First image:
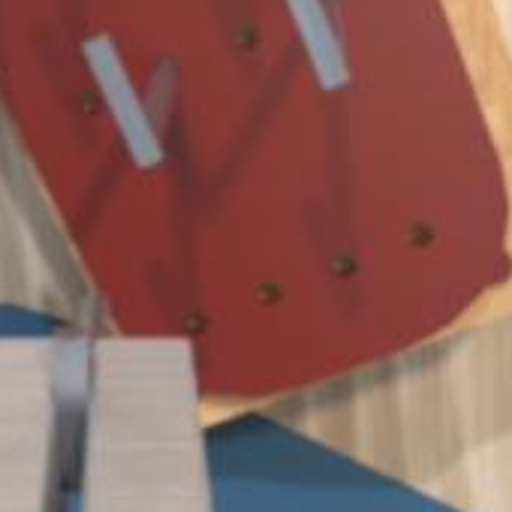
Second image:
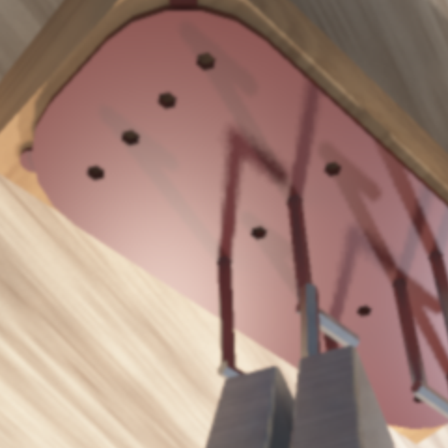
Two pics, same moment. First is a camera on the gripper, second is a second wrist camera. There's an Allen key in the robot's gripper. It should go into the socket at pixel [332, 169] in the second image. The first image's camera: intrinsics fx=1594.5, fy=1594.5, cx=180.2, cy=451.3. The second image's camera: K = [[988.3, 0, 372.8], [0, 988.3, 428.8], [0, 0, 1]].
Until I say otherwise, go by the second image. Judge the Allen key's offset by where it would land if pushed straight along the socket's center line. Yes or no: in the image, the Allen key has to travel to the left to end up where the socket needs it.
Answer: No
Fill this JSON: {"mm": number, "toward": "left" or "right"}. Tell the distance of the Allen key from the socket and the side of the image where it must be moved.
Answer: {"mm": 7, "toward": "right"}
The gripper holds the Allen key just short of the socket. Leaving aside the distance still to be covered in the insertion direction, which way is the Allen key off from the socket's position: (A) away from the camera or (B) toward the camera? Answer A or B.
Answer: B
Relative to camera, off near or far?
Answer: Near
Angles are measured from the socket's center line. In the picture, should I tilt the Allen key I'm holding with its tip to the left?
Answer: Yes
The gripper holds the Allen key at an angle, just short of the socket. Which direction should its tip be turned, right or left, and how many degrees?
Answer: Left, 3 degrees
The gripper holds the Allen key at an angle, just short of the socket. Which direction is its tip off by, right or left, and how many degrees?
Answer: Right, 3 degrees
